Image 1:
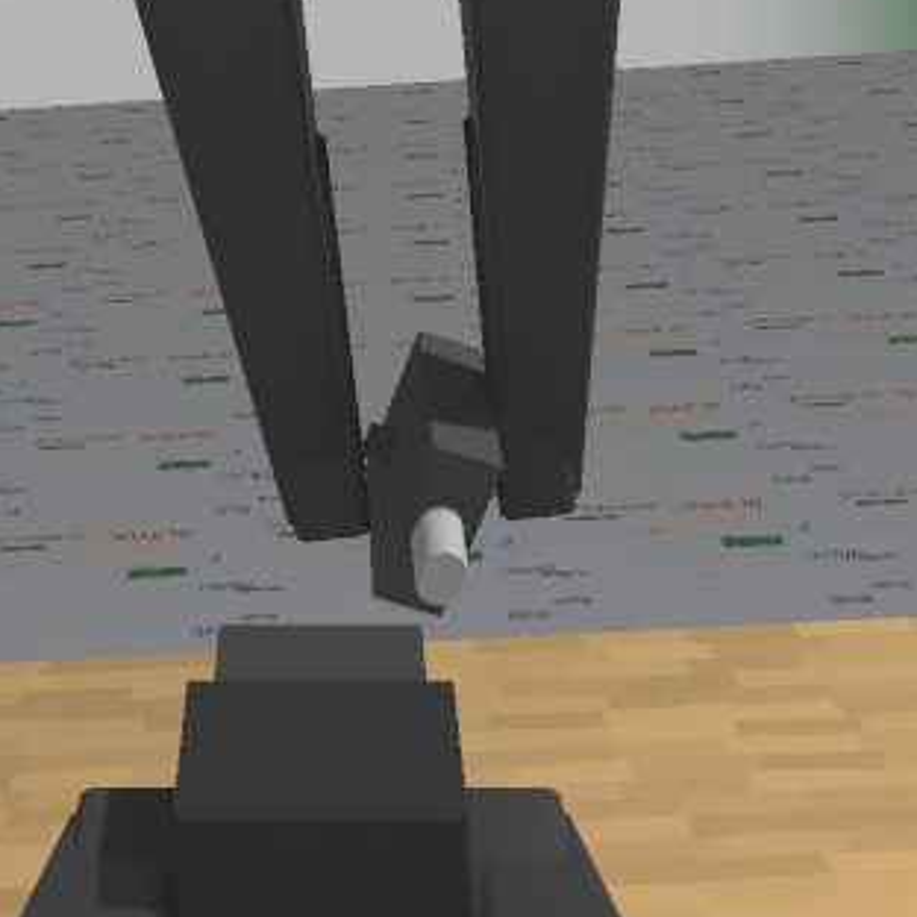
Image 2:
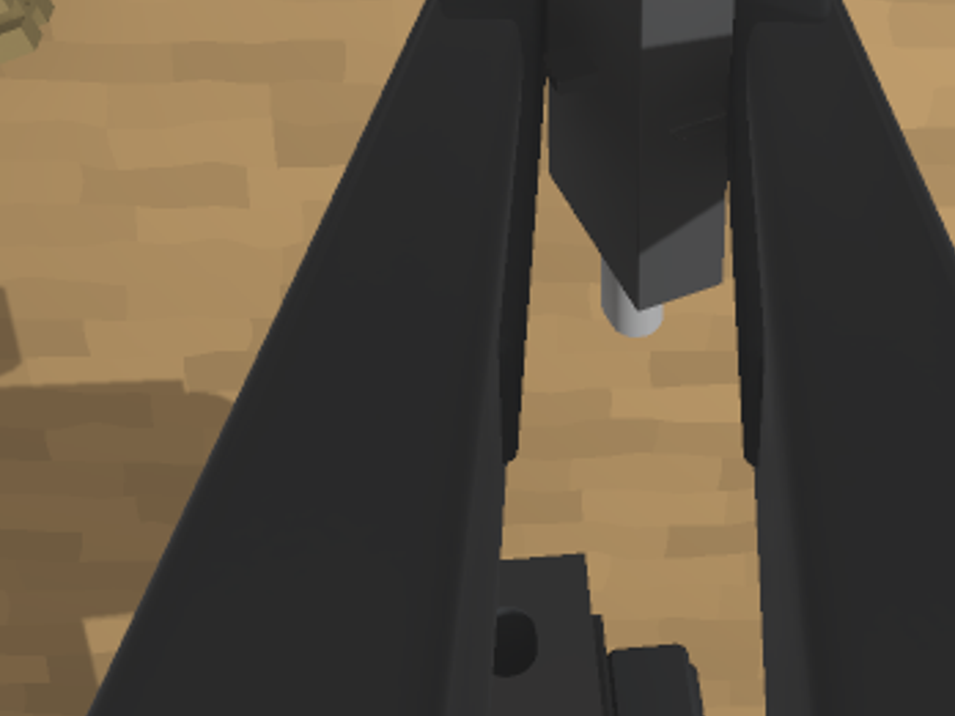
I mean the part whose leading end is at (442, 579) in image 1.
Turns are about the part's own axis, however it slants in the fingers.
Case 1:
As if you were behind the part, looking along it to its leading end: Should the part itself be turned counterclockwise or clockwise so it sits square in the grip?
clockwise

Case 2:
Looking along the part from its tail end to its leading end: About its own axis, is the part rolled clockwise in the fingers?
no

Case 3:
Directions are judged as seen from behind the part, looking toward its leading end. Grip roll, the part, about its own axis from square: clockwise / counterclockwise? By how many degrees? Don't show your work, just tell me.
counterclockwise, 26°

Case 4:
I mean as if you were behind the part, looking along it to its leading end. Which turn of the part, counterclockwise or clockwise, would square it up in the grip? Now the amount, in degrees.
clockwise, 26°
